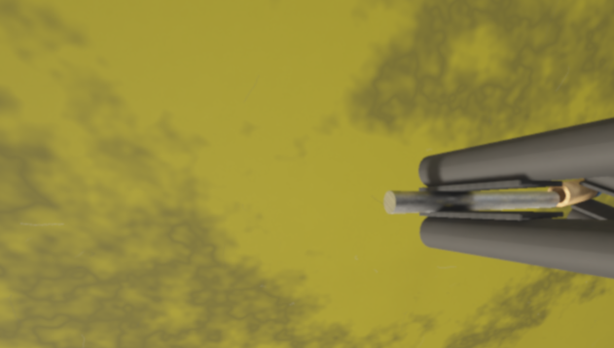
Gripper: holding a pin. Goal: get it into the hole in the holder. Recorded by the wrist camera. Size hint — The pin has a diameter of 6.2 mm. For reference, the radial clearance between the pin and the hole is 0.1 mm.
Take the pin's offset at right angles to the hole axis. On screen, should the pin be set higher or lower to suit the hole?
higher
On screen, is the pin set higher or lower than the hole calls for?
lower
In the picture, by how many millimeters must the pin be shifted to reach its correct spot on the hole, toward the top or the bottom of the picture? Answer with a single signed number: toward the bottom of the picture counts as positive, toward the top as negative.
-1.0 mm
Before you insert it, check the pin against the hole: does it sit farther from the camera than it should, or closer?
Farther
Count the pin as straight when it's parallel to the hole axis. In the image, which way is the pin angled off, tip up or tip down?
Tip down
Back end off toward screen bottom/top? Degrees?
Toward screen top, 7°
